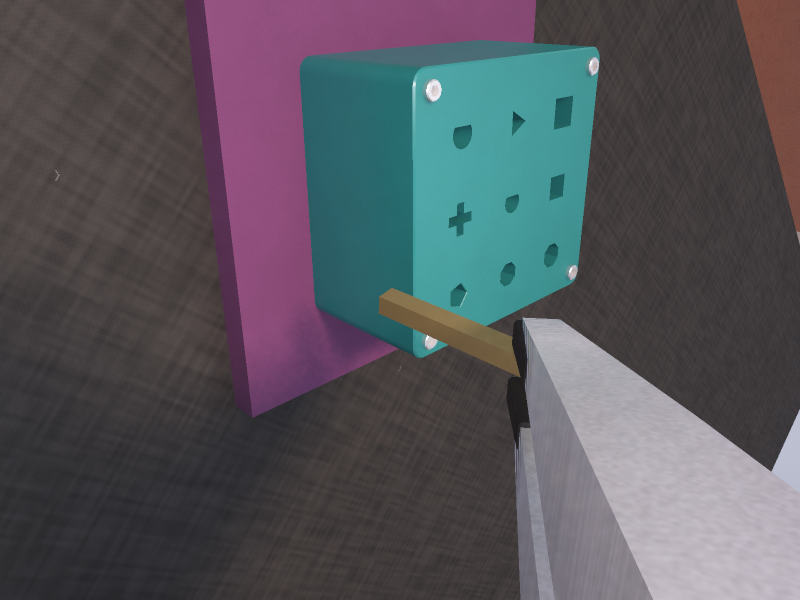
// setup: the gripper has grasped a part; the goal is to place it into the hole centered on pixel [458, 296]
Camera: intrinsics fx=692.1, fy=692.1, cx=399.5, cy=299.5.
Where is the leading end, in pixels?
(387, 302)
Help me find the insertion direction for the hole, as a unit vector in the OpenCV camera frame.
[-0.70, -0.29, 0.66]
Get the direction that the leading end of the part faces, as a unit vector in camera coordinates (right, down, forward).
[-0.70, -0.29, 0.66]
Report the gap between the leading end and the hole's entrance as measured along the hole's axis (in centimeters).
0.69 cm
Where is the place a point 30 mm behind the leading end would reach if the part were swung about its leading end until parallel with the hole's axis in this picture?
(483, 343)
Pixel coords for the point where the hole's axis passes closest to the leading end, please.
(476, 303)
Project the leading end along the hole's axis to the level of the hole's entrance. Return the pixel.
(369, 294)
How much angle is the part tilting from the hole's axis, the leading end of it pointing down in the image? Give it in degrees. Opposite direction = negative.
0.0
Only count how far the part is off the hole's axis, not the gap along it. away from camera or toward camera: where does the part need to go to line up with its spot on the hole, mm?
away from camera, 34.8 mm
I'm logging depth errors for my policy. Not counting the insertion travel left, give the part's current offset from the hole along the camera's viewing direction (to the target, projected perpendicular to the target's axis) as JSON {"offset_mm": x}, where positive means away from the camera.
{"offset_mm": -34.8}
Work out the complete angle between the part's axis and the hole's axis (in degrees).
0.0°
